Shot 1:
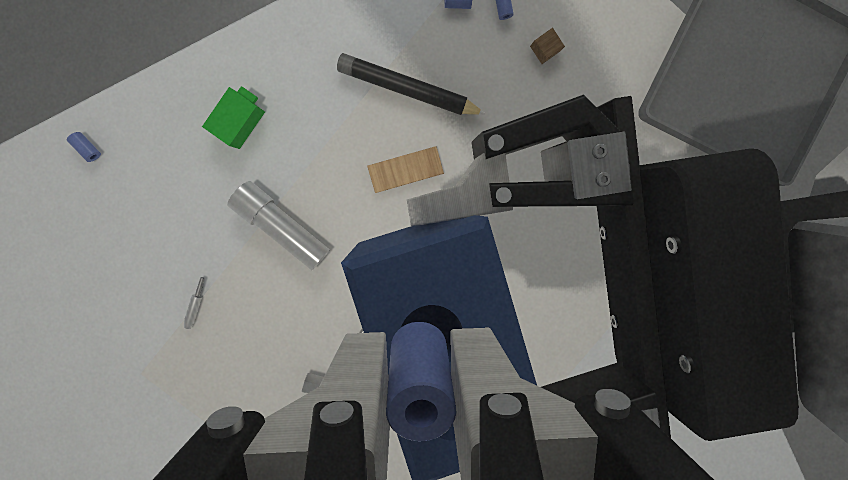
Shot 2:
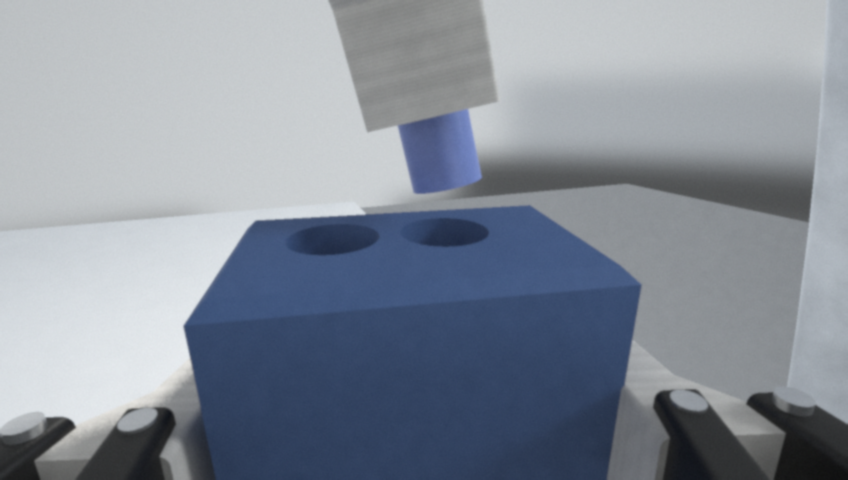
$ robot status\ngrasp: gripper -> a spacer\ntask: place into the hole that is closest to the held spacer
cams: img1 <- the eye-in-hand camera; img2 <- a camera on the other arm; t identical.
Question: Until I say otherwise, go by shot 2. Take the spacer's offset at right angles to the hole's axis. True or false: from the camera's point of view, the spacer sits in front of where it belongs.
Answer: False
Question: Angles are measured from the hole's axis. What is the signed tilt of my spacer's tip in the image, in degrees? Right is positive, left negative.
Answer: 12.6°
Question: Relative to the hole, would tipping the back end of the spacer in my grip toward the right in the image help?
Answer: Yes
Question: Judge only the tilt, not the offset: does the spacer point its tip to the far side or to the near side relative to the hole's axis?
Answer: Near side
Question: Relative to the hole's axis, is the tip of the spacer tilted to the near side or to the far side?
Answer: Near side
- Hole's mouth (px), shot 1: (431, 336)
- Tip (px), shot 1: (418, 346)
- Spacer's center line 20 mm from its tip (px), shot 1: (420, 402)
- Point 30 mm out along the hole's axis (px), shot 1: (446, 385)
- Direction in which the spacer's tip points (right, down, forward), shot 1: [-0.04, -0.29, 0.96]
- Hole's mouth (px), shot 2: (444, 231)
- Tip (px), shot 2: (447, 184)
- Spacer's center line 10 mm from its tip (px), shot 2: (435, 130)
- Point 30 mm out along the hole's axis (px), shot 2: (445, 54)
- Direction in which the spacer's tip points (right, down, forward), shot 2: [0.22, 0.94, 0.26]
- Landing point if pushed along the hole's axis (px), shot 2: (446, 224)
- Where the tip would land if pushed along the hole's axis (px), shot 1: (416, 336)
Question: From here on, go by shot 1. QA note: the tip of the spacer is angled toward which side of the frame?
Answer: Right
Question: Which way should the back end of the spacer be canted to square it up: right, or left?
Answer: It should be canted right.
